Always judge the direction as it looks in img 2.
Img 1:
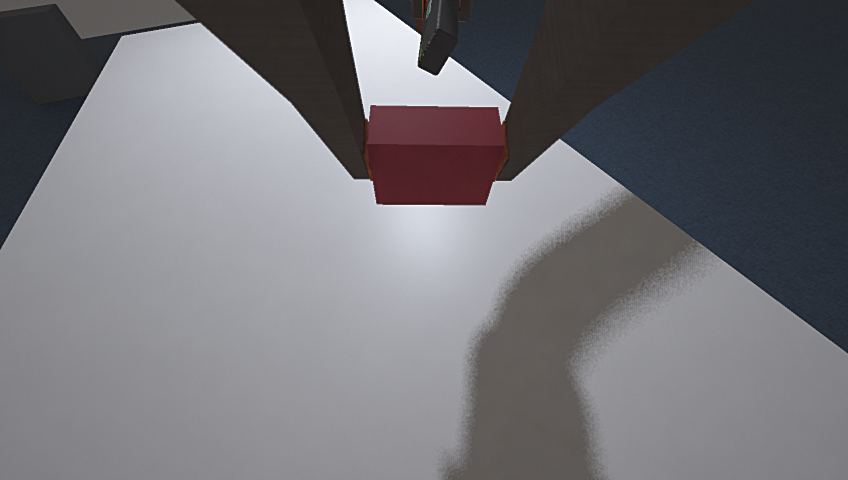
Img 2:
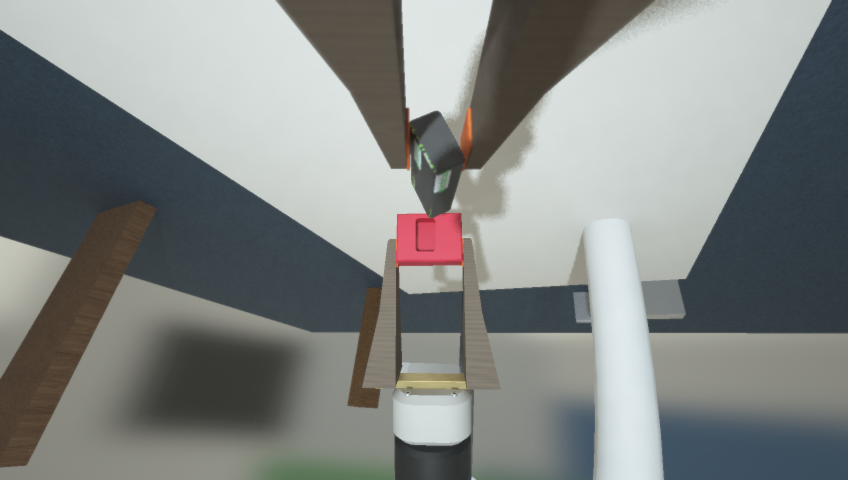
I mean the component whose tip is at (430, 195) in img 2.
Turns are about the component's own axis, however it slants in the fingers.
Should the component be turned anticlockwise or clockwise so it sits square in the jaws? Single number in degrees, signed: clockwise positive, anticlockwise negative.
25
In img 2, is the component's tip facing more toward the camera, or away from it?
away
